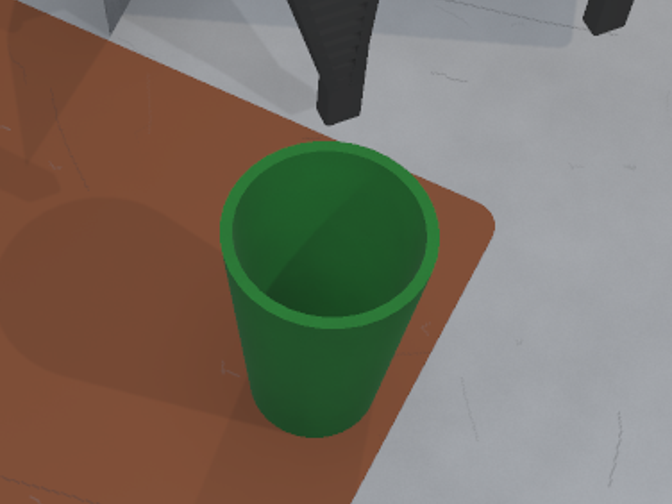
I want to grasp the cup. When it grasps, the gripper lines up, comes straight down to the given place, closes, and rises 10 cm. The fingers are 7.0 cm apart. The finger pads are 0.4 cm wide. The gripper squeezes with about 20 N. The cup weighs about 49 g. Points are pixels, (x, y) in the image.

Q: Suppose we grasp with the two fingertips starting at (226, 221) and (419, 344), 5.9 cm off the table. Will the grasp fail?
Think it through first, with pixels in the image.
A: Way in: clear.
The fingers overlap it by 3.4 cm from their tips.
Width at the pads: 5.8 cm
Once gripped, the pads press on it head-on.
Weight: about 49 g
Center of mass: (320, 314), 0.3 cm horizontally from the middle of where it's gripped
The pads can hold that.
Answer: No.
